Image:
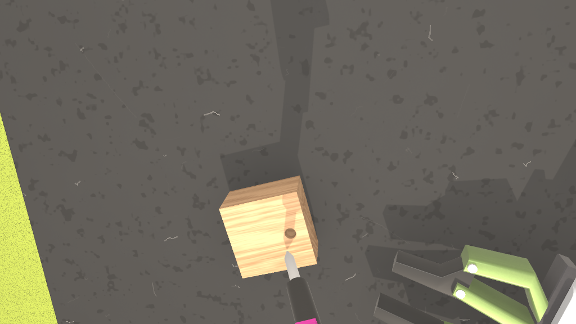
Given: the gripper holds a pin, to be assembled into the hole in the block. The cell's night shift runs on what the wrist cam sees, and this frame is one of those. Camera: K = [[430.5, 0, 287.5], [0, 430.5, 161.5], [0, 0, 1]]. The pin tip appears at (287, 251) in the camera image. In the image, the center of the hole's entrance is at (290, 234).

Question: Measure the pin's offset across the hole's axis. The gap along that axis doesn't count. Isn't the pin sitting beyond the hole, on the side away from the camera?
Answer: Yes

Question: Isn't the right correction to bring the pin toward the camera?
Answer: Yes

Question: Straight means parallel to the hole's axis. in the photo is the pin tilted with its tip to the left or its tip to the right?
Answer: left

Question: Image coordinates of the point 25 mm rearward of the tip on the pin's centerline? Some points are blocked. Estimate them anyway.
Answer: (294, 276)

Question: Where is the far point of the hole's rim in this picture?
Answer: (289, 239)

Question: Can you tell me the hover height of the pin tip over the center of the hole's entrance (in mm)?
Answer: 1

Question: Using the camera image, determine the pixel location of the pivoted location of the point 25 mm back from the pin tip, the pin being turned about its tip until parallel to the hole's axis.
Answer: (282, 276)

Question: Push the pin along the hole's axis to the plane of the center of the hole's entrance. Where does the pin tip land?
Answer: (287, 250)
